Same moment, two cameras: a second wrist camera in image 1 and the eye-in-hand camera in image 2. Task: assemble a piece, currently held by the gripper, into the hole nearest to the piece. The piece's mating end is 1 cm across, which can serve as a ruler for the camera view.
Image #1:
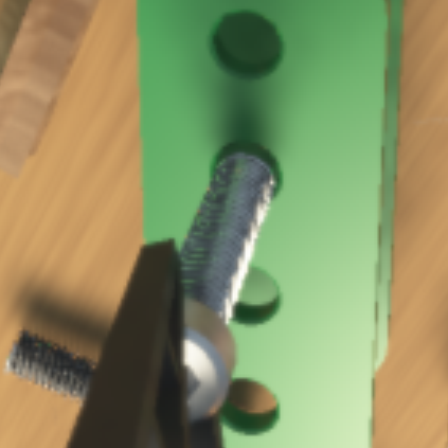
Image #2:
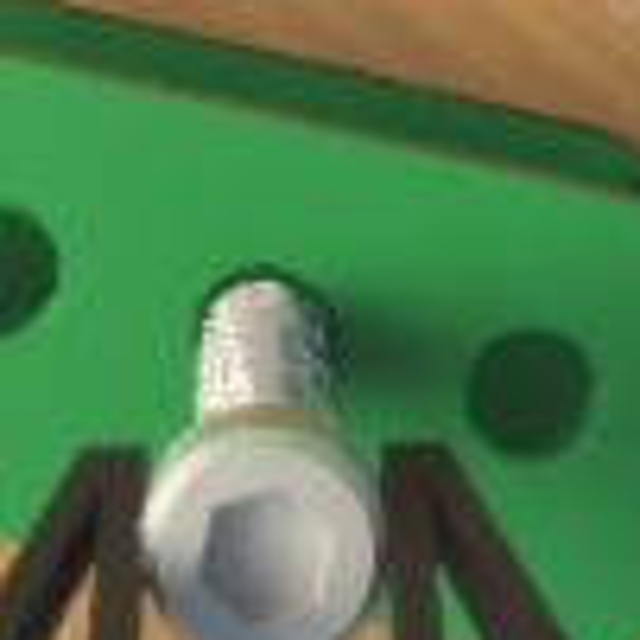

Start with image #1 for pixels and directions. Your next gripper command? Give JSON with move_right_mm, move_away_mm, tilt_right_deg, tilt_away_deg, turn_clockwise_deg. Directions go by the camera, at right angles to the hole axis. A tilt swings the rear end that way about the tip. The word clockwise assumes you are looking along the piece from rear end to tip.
{"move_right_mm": -0.2, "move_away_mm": -0.2, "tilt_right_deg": 0, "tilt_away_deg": 0, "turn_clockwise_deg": 0}
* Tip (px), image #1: (244, 179)
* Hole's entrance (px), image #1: (246, 174)
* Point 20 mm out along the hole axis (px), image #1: (219, 240)
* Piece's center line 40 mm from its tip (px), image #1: (186, 326)
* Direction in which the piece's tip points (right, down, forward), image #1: [0.24, -0.35, 0.91]
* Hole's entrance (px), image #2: (265, 335)
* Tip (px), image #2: (262, 339)
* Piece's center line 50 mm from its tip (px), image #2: (265, 550)
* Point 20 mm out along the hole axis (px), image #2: (266, 405)
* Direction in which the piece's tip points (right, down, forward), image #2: [0.00, -0.06, 1.00]
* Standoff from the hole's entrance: 1 mm
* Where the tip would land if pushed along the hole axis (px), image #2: (262, 335)
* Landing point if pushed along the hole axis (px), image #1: (246, 175)
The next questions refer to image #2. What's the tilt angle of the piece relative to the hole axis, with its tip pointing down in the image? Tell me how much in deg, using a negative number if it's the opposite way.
0.0
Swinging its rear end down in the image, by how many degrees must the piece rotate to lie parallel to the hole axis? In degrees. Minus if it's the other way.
0.0
